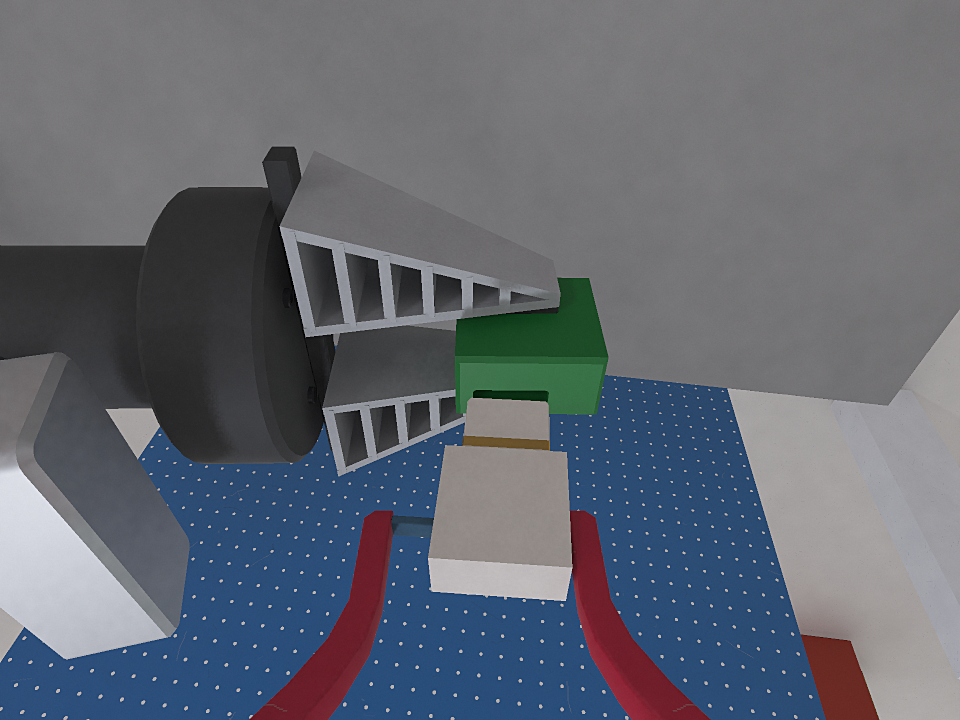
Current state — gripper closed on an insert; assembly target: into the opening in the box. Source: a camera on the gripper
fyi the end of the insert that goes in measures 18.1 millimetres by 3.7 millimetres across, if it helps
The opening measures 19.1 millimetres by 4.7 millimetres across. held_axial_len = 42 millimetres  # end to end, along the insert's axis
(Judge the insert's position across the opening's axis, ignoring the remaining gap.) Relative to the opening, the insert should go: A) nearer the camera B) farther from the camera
B

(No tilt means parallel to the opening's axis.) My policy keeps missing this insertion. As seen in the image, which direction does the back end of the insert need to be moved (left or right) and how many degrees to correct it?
Right, 4 degrees

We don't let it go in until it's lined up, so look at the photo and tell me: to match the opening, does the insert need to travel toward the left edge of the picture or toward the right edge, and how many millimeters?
Toward the right edge, 1 mm

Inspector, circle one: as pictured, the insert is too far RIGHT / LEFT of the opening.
Left

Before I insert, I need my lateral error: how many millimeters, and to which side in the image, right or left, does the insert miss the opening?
1 mm, left
